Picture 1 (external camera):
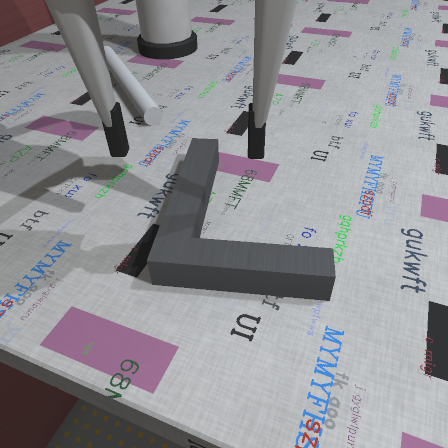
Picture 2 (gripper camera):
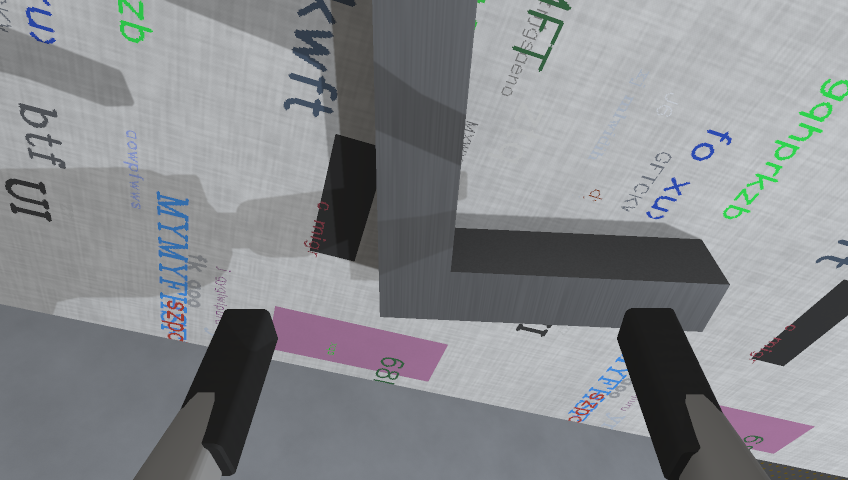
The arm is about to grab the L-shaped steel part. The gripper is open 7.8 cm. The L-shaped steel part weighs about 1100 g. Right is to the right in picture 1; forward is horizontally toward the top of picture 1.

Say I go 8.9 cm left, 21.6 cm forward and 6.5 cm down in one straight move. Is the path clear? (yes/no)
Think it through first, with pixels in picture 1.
Path of the gripper's tip: (187, 153) to (128, 101)
Height above the table: 7.2 cm to 0.7 cm
Nothing is in the way.
Answer: yes
